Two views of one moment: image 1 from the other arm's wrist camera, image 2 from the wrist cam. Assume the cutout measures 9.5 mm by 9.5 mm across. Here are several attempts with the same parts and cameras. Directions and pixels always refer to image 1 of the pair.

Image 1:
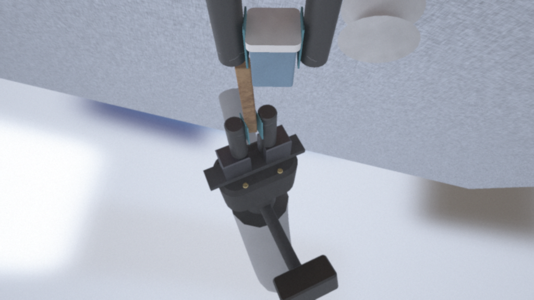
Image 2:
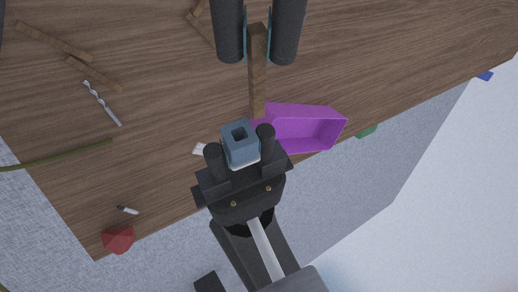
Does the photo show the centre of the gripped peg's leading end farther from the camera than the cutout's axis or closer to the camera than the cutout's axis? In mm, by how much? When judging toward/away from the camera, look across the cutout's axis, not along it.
farther, 9.2 mm
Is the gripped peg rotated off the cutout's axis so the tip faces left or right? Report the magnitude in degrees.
left, 1°
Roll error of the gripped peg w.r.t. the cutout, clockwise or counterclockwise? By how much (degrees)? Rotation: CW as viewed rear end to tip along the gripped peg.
clockwise, 4°
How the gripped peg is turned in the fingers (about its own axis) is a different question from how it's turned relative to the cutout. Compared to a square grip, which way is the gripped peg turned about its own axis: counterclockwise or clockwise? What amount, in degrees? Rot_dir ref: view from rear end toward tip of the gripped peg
counterclockwise, 22°
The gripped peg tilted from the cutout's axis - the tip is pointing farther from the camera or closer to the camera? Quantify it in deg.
0°
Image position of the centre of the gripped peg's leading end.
(242, 62)
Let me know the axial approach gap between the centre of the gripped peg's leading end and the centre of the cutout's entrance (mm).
2.4 mm

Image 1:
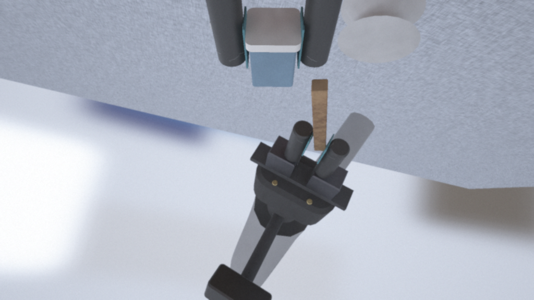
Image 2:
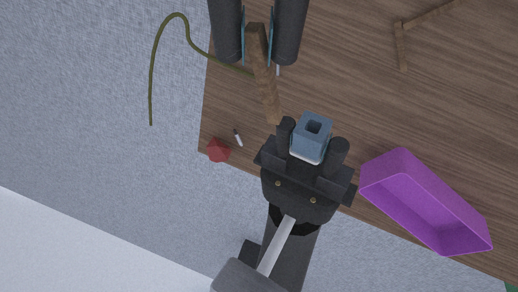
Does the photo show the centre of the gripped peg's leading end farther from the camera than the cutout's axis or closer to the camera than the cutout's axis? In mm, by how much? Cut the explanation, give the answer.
closer, 4.3 mm
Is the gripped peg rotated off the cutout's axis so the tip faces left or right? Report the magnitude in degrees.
left, 9°
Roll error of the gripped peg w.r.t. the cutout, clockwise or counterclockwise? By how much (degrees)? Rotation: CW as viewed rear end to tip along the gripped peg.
counterclockwise, 5°
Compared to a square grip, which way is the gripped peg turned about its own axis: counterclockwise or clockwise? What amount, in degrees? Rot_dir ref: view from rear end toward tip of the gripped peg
clockwise, 23°
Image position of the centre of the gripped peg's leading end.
(319, 84)
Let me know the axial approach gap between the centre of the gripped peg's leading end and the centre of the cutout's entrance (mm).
1.7 mm
